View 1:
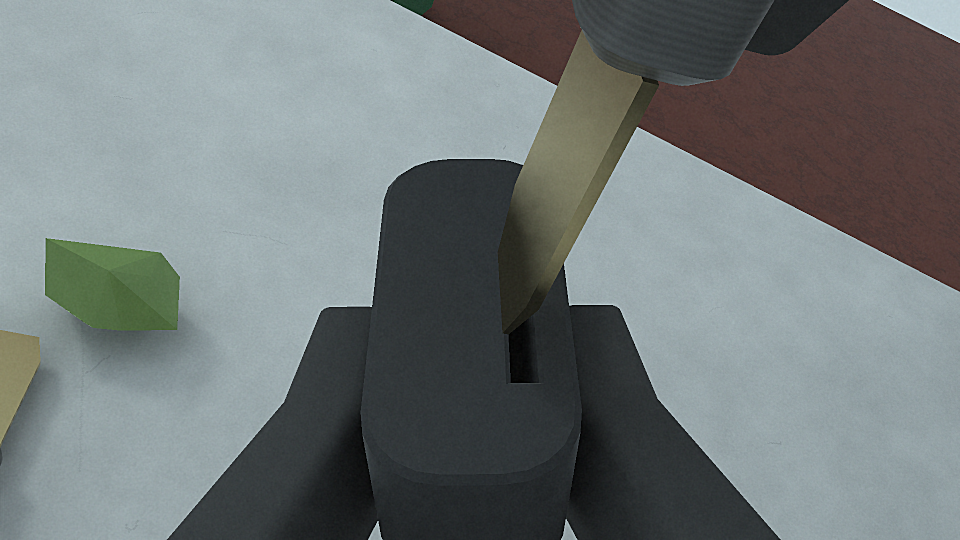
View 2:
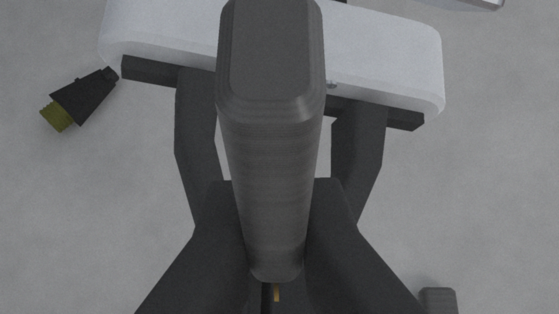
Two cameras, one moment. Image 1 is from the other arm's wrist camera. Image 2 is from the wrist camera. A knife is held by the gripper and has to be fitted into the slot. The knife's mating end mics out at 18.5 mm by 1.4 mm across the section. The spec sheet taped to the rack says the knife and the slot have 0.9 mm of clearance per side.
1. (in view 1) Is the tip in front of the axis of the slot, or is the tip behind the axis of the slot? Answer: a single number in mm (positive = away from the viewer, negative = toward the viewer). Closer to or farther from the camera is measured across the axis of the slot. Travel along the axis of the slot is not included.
-1.2
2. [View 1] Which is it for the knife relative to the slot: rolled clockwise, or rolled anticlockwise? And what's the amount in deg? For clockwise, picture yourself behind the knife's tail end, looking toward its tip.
anticlockwise, 1°
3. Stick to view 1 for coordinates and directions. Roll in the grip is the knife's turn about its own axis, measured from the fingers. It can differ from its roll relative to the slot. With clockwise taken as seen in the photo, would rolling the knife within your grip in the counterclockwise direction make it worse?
No
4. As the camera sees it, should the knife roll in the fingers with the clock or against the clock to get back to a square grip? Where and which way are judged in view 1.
against the clock
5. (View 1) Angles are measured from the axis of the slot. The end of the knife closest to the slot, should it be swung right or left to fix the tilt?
It should be swung right.
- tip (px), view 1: (502, 291)
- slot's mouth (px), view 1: (520, 310)
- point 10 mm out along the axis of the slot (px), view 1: (524, 249)
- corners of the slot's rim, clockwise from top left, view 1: (504, 250), (528, 250), (539, 379), (510, 380)
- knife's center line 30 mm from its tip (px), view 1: (608, 68)
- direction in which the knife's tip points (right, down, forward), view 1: [-0.29, 0.67, 0.68]
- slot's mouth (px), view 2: (266, 283)
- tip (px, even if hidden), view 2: (277, 277)
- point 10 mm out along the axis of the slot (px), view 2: (274, 276)
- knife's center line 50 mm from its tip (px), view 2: (275, 222)
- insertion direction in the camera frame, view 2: [-0.28, 0.46, 0.84]
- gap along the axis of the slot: 4.5 mm
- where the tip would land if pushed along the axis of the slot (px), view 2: (273, 280)
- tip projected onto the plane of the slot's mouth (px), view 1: (501, 317)
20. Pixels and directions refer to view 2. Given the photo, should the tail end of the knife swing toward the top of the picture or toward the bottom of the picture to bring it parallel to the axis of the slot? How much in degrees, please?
down, 1°
